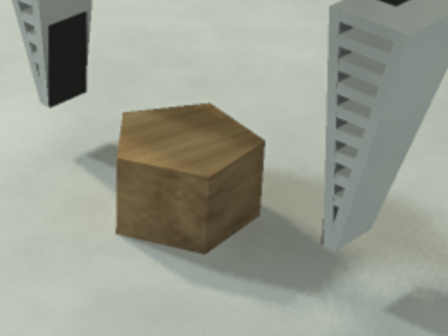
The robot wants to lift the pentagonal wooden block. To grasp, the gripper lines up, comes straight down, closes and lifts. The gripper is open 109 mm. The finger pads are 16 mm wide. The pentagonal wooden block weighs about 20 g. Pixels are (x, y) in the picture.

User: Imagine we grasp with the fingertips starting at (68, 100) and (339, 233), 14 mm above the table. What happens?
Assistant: It's held firmly, and lifts cleanly.
